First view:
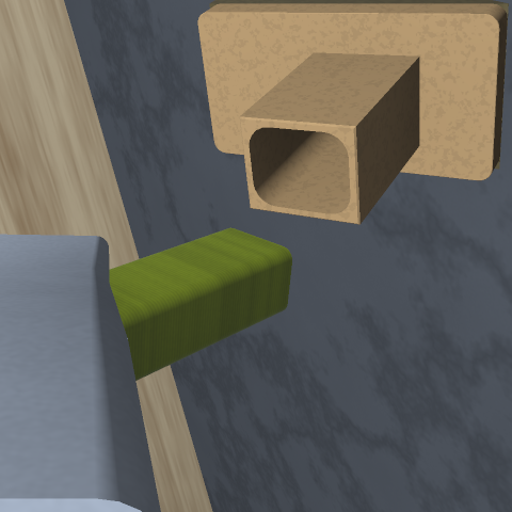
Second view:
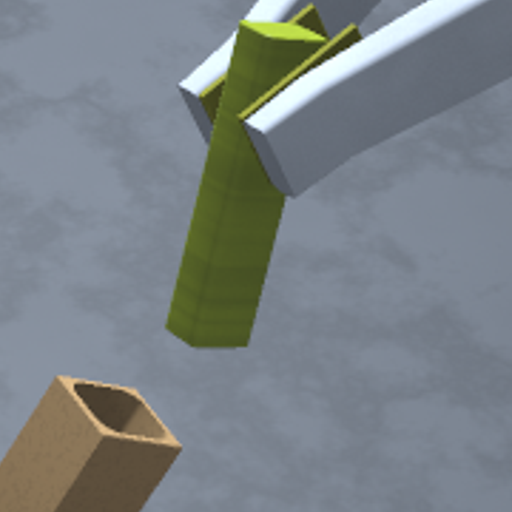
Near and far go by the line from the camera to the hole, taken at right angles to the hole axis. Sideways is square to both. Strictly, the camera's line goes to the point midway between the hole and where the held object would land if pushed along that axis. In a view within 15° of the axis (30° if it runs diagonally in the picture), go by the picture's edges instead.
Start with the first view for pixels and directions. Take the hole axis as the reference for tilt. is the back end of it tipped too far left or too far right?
left
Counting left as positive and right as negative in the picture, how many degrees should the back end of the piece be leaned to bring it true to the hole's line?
-18°
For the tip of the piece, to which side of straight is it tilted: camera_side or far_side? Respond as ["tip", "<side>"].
["tip", "far_side"]
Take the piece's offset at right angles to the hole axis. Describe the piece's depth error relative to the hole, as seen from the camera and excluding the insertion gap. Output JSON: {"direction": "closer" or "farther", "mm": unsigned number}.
{"direction": "farther", "mm": 3.5}
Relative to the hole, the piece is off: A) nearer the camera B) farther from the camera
B
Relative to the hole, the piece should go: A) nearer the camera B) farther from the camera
A
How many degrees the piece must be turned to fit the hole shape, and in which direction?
4° counterclockwise
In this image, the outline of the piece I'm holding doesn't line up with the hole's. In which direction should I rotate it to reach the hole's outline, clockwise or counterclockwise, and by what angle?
Counterclockwise, 4°.
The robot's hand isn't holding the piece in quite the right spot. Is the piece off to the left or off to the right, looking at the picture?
It's off to the right.
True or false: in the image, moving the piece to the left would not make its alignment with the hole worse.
True
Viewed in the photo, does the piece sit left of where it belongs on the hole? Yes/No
No
